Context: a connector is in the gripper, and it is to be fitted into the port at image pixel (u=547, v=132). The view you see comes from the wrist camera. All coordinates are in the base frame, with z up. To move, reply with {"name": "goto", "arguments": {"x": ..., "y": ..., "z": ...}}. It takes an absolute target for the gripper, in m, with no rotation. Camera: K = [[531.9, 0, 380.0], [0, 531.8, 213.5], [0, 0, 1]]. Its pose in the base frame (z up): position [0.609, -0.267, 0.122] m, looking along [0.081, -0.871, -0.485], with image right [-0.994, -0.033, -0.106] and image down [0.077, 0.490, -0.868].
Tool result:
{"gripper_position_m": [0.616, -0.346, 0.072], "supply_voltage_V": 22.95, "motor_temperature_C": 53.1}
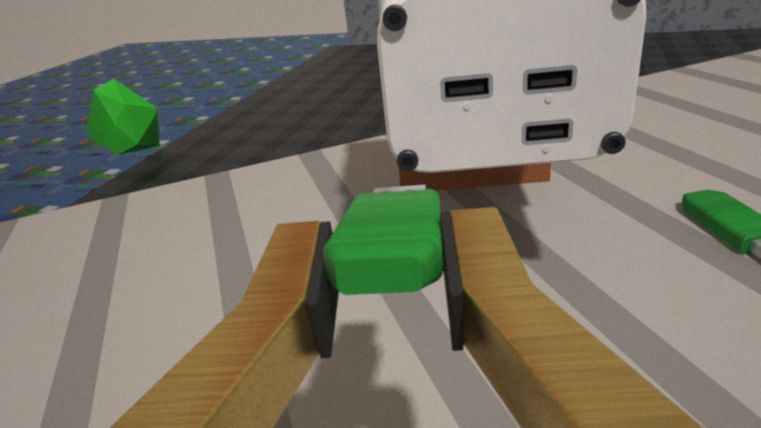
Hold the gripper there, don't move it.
{"name": "goto", "arguments": {"x": 0.616, "y": -0.346, "z": 0.072}}
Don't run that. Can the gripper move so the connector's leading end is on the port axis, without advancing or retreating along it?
{"name": "goto", "arguments": {"x": 0.574, "y": -0.346, "z": 0.069}}
